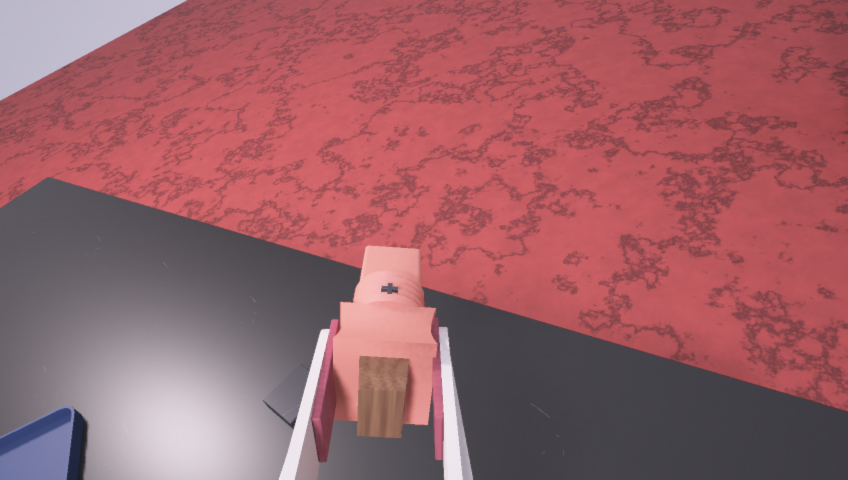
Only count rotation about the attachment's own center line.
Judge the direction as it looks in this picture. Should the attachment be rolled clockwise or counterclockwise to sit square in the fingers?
counterclockwise
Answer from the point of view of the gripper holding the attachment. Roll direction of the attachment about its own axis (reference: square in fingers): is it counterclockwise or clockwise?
clockwise
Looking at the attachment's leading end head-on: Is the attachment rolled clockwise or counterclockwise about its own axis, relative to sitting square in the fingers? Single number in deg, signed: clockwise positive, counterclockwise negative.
-5
